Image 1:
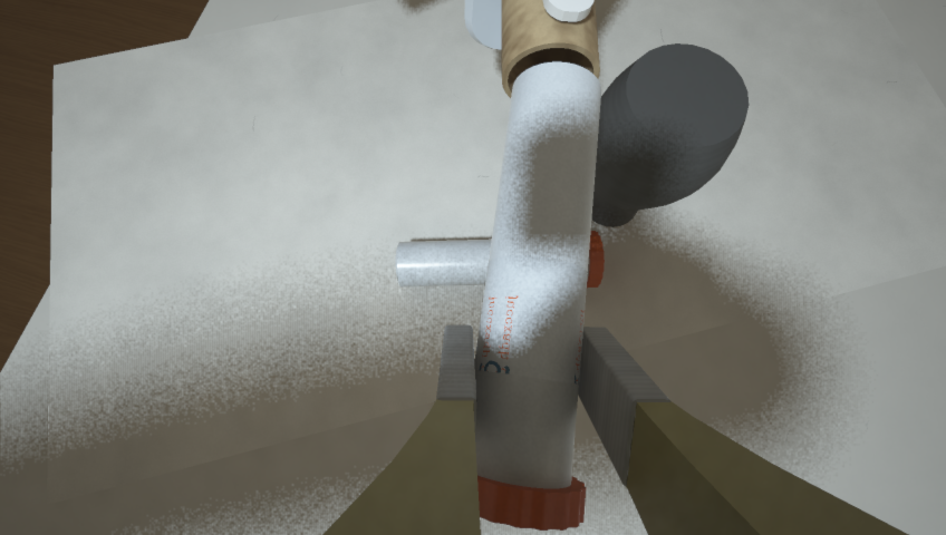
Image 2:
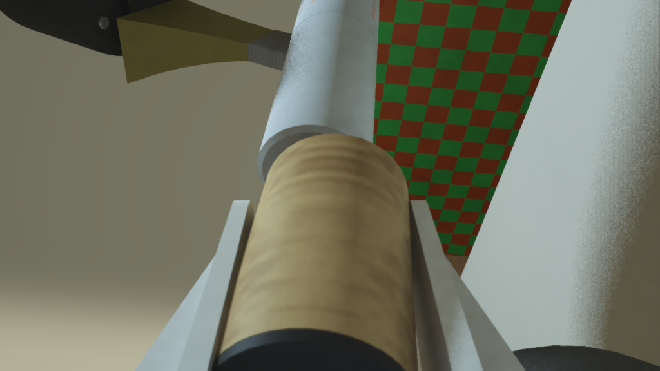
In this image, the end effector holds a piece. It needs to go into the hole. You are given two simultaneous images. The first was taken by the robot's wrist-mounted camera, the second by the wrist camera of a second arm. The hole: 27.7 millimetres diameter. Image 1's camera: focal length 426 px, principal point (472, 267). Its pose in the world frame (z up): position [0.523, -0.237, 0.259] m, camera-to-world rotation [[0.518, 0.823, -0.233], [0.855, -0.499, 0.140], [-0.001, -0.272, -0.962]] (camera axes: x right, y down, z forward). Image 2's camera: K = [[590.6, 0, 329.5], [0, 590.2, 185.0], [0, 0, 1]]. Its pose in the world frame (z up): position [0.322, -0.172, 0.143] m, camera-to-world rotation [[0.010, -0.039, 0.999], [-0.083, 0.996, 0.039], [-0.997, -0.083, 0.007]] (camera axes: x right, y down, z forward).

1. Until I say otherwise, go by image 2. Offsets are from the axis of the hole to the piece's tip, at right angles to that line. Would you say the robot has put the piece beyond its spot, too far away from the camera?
Yes
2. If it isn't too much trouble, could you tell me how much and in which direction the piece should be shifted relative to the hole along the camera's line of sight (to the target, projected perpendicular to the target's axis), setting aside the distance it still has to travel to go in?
1.0 mm toward the camera
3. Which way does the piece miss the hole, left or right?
left
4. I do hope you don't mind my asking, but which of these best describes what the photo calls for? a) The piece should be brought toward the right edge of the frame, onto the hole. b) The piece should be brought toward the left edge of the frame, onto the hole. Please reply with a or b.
a
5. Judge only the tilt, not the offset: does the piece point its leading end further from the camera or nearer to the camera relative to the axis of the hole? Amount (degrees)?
further, 7 degrees
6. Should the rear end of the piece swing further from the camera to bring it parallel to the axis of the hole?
yes
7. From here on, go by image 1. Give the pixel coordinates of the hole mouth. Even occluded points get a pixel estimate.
(550, 79)
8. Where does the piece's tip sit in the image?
(556, 90)
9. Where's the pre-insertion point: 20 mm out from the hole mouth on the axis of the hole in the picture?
(552, 133)
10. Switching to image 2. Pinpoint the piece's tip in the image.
(313, 174)
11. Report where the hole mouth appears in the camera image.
(336, 196)
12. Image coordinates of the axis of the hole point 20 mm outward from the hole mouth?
(341, 150)
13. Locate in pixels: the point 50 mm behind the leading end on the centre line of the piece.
(330, 66)
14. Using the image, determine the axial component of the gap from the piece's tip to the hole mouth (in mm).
8.9 mm
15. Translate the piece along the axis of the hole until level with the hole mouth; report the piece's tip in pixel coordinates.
(309, 196)
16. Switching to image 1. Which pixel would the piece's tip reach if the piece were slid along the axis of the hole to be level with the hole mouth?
(555, 66)
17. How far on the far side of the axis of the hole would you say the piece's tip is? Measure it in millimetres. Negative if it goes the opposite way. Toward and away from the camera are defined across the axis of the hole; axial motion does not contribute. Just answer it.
-5.7
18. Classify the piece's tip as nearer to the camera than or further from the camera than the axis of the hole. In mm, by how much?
nearer, 5.7 mm
